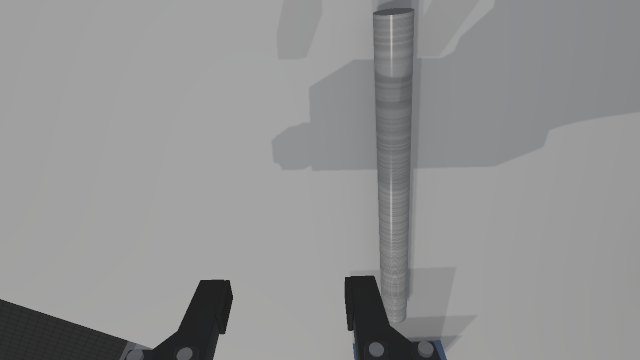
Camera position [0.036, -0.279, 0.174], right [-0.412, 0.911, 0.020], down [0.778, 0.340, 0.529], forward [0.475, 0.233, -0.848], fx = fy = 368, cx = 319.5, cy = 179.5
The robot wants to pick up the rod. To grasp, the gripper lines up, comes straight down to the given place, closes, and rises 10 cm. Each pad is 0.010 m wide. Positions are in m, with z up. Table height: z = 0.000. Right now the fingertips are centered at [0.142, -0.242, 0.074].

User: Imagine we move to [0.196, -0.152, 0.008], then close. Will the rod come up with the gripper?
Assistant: Yes.

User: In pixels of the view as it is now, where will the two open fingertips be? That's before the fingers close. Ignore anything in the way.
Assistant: [355, 298] and [421, 297]

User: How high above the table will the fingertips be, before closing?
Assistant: 0.008 m

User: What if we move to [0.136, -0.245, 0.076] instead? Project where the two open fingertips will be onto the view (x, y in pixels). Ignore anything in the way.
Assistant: [228, 279] and [345, 276]
